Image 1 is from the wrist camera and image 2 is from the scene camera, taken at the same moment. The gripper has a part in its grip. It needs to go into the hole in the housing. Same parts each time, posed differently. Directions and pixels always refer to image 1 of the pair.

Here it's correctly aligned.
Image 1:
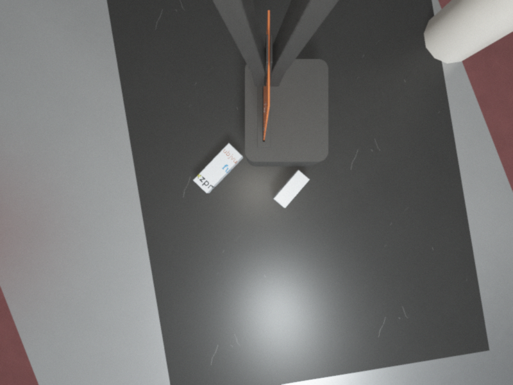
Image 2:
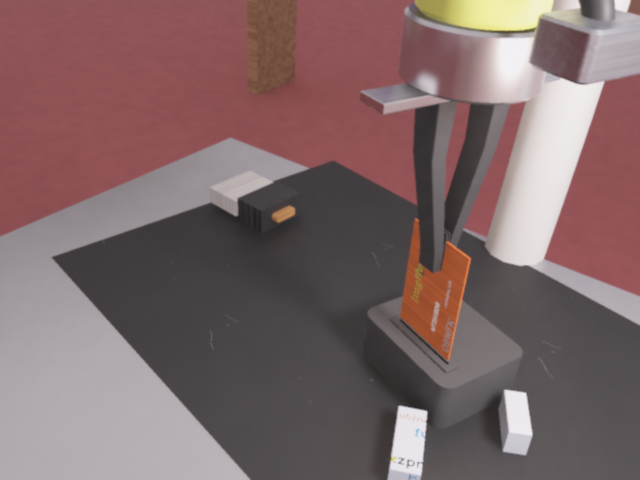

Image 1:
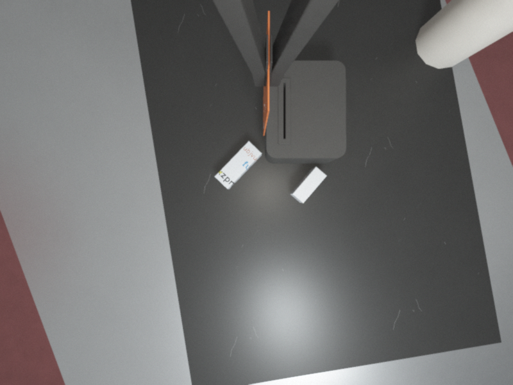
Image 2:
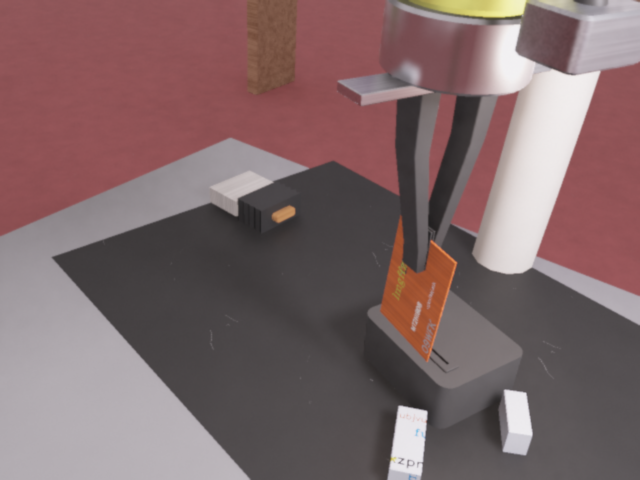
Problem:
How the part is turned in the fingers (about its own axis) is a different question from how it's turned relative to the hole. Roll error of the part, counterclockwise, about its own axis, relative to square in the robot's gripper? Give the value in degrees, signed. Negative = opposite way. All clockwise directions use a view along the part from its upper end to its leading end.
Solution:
0

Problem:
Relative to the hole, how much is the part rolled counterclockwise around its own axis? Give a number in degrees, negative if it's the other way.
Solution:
0

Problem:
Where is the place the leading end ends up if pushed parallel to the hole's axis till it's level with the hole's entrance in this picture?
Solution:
(263, 111)

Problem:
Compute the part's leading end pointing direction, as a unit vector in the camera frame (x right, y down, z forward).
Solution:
[0.00, -0.07, 1.00]

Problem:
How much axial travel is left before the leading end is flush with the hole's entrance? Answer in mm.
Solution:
13.7 mm
